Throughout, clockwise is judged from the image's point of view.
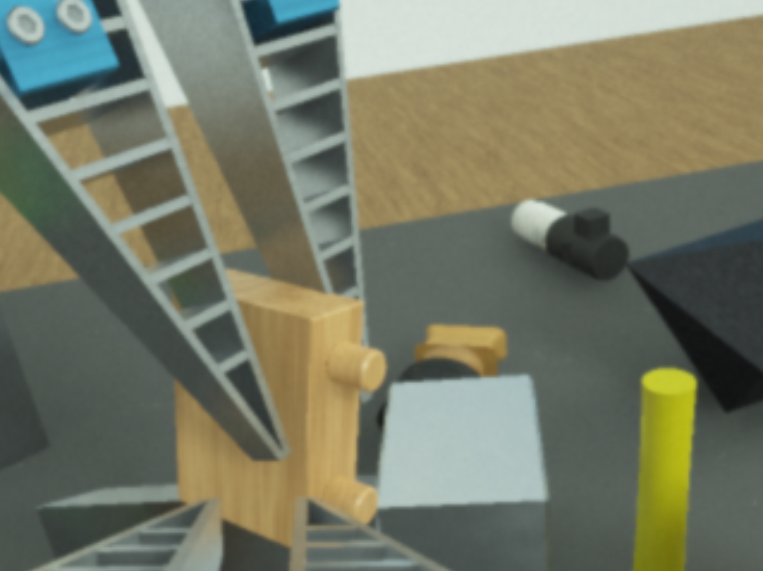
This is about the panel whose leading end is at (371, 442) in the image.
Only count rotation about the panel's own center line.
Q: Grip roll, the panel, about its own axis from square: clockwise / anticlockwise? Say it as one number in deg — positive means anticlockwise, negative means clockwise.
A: -13
